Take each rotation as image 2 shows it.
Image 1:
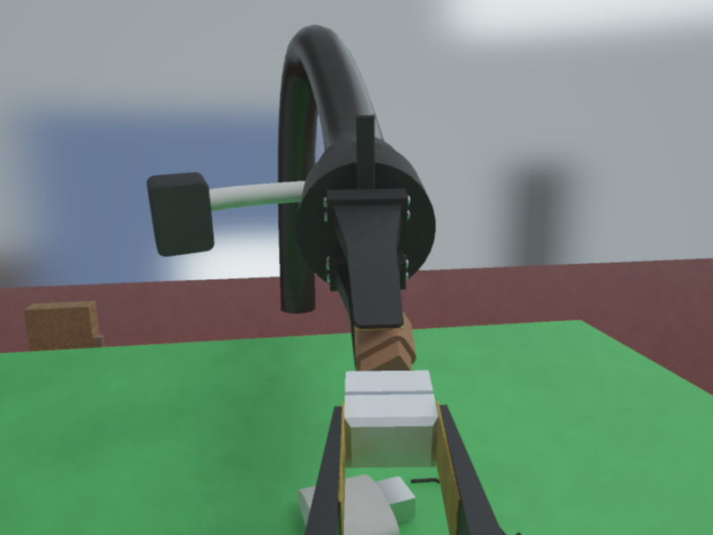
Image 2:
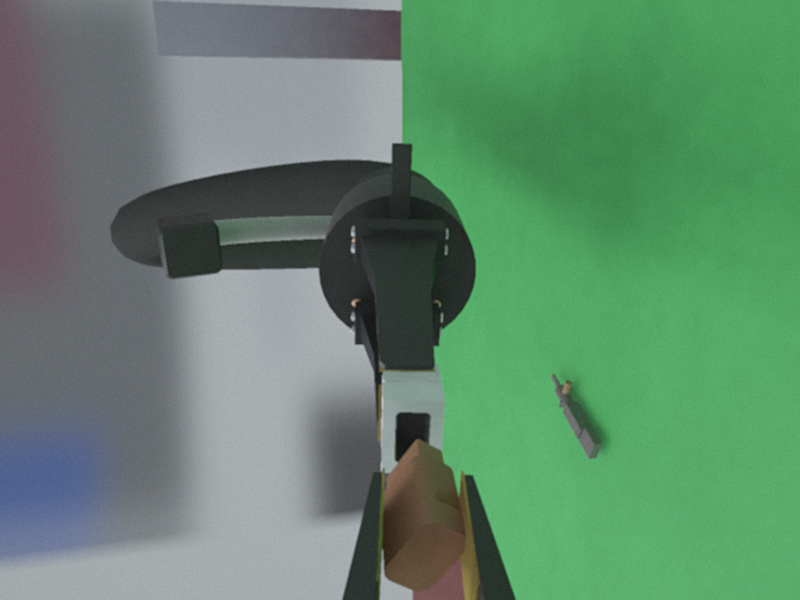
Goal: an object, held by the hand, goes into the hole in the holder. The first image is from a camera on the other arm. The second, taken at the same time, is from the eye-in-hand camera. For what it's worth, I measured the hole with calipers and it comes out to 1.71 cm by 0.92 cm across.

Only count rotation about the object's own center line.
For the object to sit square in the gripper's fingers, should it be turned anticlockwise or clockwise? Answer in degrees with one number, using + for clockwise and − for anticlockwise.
-32
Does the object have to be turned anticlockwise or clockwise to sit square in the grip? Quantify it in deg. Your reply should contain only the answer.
anticlockwise, 32°
